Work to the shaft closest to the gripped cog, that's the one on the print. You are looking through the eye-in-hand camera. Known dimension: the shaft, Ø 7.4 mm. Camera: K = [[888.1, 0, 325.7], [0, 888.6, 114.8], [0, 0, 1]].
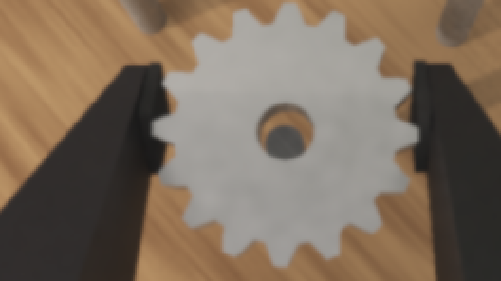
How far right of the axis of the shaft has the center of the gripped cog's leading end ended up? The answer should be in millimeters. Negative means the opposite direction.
0.9
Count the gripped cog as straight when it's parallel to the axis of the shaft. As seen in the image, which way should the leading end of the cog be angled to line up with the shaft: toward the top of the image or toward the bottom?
bottom
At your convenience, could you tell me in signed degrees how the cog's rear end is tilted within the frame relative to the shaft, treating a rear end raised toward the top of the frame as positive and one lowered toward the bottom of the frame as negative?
-4°
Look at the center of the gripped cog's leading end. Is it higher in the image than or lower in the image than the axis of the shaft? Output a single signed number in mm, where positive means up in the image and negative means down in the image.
0.1
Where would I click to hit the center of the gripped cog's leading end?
[288, 138]
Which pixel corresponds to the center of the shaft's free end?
[284, 144]
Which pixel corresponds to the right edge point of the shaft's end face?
[304, 144]
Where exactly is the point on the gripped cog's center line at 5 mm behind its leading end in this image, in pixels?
[286, 134]
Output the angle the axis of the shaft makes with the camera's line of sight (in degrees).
12°
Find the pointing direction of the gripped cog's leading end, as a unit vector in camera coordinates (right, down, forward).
[0.01, 0.16, 0.99]
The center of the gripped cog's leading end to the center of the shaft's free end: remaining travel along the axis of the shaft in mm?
Can't tell exactly when looking along the axis: roughly 0 to 14 mm. A side view would help.
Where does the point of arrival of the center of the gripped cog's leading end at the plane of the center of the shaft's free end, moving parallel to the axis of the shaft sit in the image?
[289, 143]
